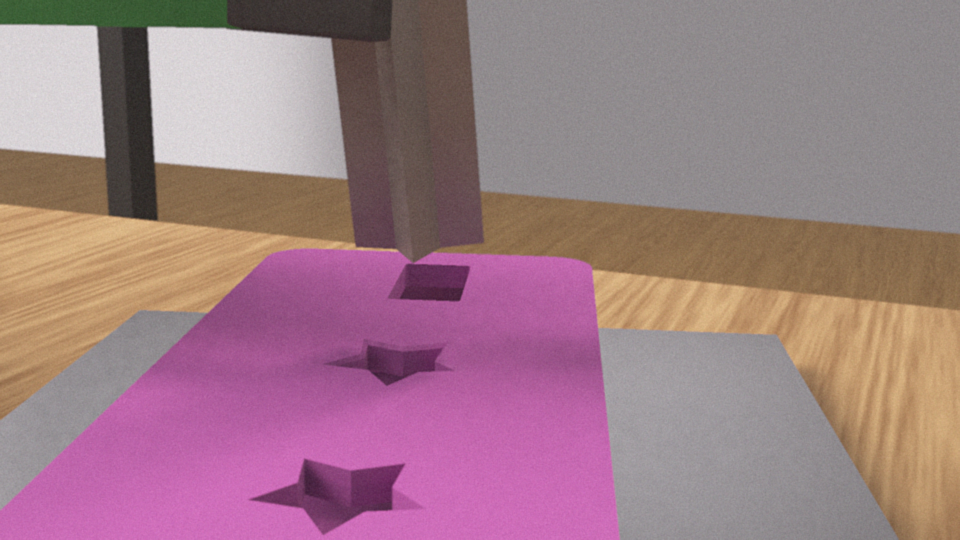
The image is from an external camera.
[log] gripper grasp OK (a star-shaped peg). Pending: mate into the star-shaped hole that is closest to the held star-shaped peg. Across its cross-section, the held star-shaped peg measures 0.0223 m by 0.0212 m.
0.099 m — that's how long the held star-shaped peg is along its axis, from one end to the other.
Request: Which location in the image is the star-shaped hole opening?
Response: (398, 359)

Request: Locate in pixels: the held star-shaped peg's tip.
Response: (422, 237)

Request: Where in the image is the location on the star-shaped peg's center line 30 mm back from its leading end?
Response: (406, 67)

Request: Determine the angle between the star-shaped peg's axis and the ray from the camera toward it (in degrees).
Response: 69.0 degrees

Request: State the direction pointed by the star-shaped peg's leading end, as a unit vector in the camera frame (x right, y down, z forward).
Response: [0.07, 0.92, 0.39]

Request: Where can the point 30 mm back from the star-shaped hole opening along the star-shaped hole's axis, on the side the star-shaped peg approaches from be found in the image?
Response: (398, 190)

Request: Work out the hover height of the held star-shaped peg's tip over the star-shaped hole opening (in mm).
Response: 21 mm

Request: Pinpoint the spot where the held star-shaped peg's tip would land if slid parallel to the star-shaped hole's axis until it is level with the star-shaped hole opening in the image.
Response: (421, 350)

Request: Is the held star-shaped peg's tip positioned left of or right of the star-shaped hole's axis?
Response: Right

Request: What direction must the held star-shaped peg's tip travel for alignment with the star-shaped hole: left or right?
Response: Left

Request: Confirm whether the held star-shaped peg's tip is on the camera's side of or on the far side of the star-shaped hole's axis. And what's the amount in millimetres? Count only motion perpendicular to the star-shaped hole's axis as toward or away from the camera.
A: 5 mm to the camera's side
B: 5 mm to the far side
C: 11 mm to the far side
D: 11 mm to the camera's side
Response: B

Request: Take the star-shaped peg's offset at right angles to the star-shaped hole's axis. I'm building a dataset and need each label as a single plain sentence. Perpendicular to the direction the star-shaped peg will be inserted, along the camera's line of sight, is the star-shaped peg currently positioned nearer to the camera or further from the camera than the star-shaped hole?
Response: It is positioned further from the camera.

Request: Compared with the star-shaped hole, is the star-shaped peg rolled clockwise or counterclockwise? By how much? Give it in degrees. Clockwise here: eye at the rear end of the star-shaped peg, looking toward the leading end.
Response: Clockwise, 0.8 degrees

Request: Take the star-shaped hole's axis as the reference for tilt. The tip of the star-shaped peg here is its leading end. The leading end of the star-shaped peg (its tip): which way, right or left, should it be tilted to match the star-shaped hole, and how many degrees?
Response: Left, 5.4°

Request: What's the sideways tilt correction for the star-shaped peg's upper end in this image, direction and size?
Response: Right, 5.4°

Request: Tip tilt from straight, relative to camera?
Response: 8.2° away from the camera.

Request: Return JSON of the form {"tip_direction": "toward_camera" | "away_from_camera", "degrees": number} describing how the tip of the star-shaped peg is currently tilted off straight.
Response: {"tip_direction": "away_from_camera", "degrees": 8.2}
